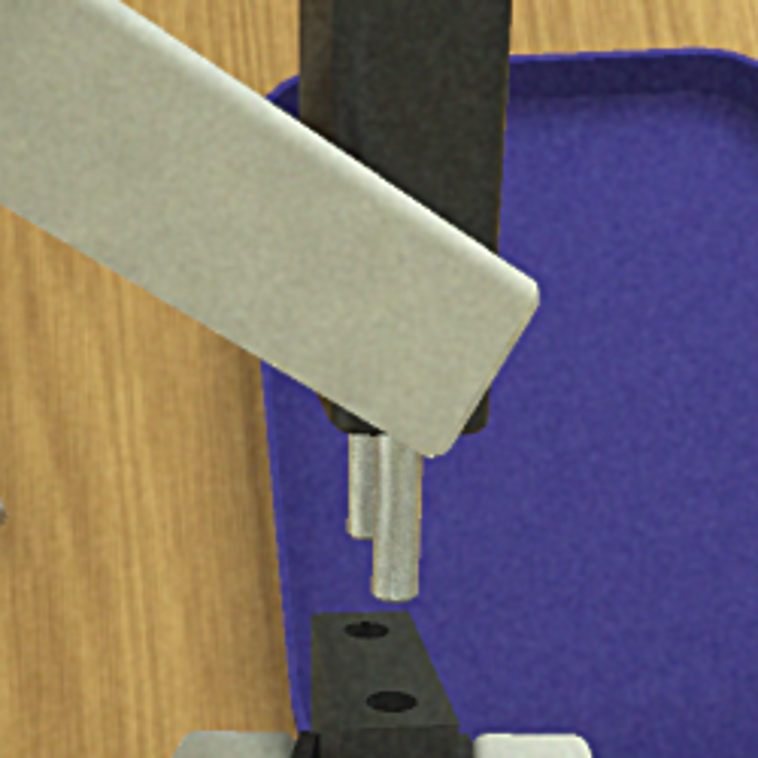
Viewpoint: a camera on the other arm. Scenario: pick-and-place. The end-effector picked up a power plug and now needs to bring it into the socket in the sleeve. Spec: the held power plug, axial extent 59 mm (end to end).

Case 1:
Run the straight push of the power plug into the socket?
Yes. It's lined up and straight, so slide it straight in.

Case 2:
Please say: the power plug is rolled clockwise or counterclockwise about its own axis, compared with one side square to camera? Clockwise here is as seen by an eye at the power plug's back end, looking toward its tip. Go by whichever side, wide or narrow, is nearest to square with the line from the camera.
Counterclockwise

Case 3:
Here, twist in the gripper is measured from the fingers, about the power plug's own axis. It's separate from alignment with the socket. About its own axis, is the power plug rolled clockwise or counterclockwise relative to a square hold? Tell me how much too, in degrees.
0°

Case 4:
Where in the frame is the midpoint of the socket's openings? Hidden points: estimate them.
(378, 663)

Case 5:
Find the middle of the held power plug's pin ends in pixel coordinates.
(380, 564)

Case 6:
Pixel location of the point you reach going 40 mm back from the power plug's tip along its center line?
(390, 128)

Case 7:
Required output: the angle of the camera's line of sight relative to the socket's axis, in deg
67°
